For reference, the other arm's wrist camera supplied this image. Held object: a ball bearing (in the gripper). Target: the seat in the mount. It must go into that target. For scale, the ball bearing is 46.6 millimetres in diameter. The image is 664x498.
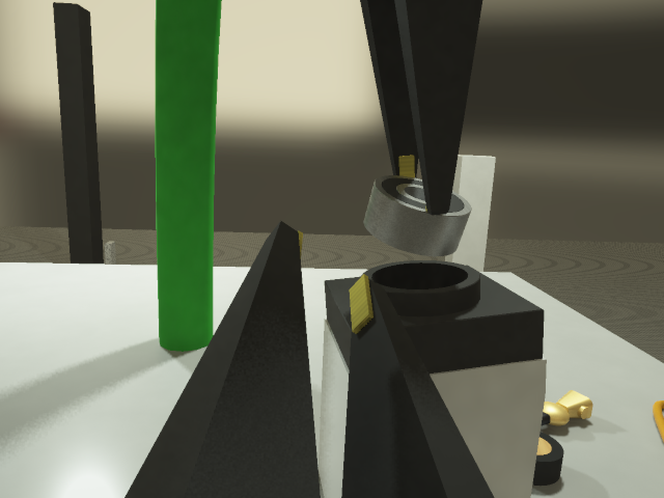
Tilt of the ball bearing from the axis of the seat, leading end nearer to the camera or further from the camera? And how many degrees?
Further, 11 degrees
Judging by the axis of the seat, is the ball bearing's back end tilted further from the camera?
No
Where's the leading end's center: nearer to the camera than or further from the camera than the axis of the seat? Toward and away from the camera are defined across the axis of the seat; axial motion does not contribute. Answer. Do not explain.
Nearer
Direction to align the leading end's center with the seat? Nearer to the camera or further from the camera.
Further
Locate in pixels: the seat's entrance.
(419, 274)
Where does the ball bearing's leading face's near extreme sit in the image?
(407, 252)
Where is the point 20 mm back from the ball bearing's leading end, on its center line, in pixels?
(422, 194)
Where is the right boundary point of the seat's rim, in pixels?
(467, 274)
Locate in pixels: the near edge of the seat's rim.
(419, 289)
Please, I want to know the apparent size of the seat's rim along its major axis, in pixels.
96 px
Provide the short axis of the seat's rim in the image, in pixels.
27 px
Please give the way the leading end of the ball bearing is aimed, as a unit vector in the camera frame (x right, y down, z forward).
[-0.21, 0.87, 0.45]
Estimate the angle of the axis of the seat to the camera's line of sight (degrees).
74 degrees
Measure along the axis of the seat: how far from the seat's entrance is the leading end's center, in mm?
22.6 mm
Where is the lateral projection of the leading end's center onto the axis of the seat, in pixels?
(417, 230)
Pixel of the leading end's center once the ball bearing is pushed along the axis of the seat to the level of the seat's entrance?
(411, 277)
